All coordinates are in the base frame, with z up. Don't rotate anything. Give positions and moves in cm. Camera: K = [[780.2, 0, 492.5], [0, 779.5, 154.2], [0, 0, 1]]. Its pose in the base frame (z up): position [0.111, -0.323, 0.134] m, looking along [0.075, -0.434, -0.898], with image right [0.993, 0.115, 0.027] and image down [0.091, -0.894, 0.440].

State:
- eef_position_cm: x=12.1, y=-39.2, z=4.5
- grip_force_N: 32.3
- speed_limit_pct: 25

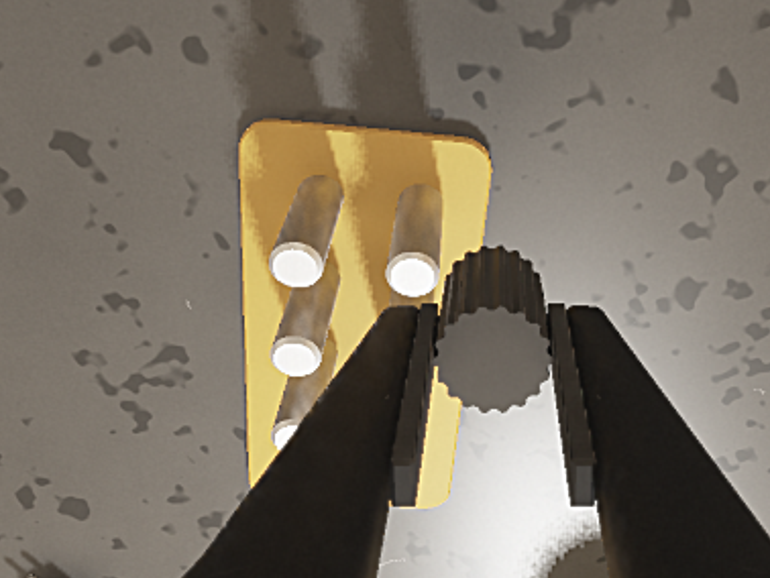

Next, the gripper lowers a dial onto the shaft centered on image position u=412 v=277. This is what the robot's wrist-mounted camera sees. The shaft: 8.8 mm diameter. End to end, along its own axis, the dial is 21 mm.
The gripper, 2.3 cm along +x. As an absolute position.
x=14.4, y=-39.2, z=4.5
